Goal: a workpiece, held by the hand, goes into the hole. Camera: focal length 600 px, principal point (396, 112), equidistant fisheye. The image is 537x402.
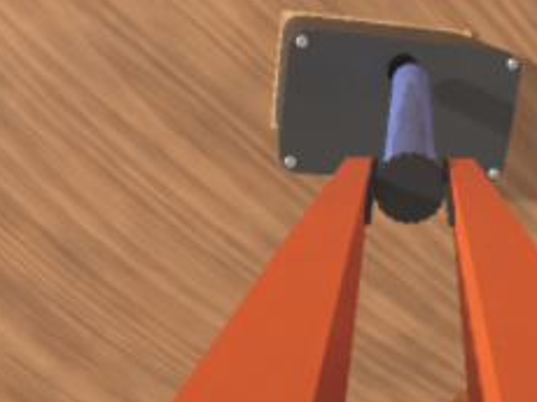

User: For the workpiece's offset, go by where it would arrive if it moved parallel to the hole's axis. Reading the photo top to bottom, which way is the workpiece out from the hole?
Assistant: Toward the bottom

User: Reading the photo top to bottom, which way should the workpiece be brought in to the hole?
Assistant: Toward the top

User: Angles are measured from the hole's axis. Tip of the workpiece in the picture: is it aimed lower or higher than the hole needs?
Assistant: higher

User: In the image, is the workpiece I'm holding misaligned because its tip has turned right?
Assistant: Yes

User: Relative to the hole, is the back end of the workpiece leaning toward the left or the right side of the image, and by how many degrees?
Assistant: Toward the left side, 14 degrees
